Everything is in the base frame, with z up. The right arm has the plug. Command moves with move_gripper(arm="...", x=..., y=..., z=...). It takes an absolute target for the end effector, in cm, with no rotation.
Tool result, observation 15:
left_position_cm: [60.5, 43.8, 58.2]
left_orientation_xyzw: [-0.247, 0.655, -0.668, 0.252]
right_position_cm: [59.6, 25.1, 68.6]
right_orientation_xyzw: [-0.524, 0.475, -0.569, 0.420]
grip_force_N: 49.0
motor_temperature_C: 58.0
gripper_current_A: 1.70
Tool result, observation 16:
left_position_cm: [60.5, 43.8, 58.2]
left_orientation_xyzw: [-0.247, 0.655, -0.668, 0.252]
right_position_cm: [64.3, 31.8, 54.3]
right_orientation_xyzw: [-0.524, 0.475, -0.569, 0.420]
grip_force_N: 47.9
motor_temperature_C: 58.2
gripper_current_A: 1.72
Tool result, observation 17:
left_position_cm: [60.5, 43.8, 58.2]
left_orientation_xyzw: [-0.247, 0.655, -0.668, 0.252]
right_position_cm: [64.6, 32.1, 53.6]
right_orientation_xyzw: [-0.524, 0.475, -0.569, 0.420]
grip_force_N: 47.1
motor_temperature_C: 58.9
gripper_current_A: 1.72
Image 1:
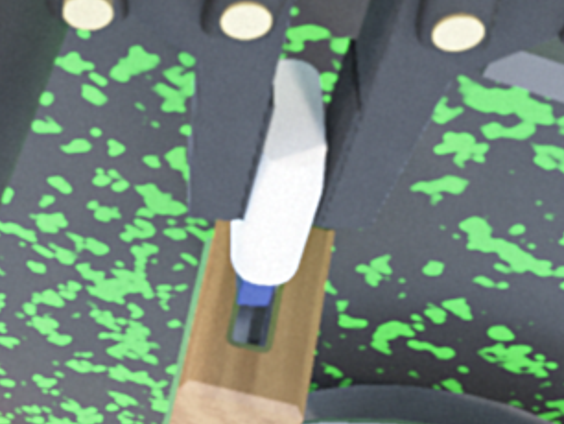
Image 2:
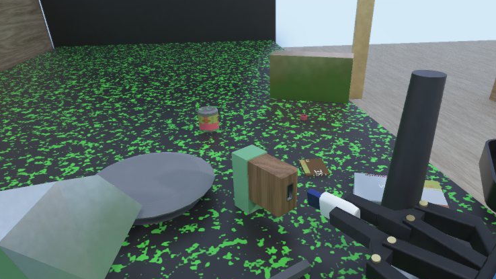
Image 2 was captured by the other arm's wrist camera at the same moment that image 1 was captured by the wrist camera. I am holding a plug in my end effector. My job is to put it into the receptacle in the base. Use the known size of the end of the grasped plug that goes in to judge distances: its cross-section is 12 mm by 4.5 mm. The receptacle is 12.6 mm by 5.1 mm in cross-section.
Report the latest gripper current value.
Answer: 1.72 A
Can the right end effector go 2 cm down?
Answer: move_gripper(arm="right", x=64.6, y=32.1, z=51.6)
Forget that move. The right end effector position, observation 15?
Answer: [59.6, 25.1, 68.6]
